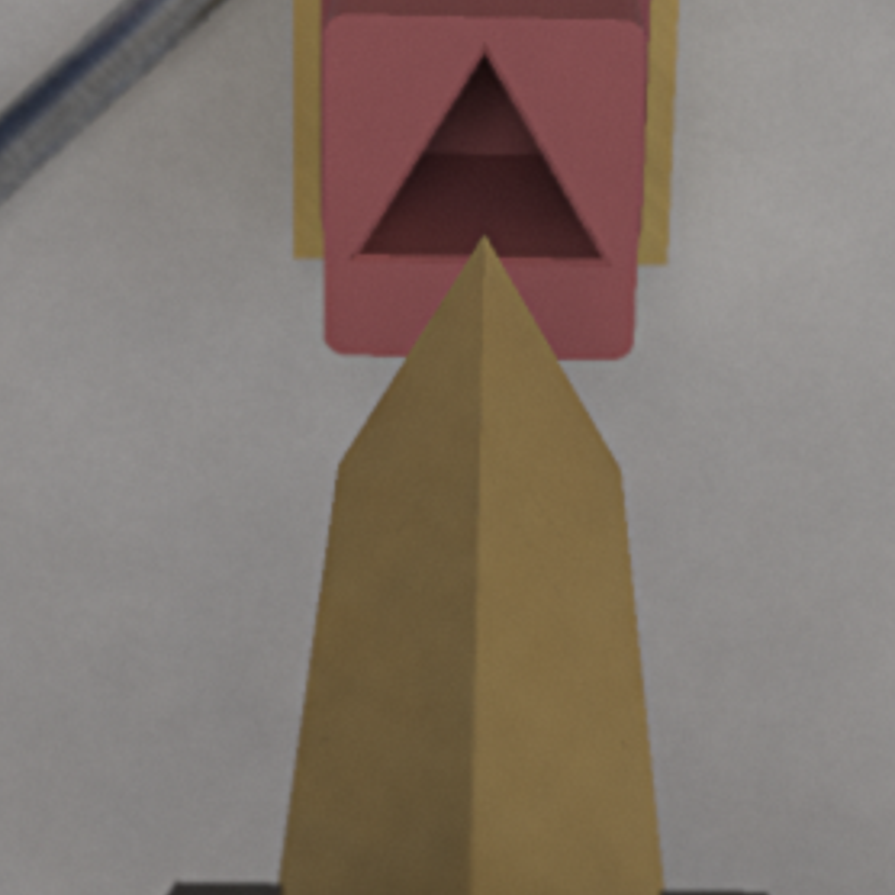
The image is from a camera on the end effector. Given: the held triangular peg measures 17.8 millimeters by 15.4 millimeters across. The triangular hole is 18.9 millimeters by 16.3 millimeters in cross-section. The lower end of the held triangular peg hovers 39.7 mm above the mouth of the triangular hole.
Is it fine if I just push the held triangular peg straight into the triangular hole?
Yes. It's lined up and straight, so push it straight in.
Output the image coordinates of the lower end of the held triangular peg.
(481, 391)
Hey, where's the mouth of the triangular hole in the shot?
(481, 191)
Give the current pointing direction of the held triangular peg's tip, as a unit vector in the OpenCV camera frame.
[-0.01, -0.31, 0.95]
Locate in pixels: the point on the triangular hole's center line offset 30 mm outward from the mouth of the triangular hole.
(478, 333)
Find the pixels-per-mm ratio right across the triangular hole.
13.1
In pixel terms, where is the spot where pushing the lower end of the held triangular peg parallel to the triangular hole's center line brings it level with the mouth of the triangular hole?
(485, 193)
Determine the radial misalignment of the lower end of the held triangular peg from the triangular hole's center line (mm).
0.3 mm
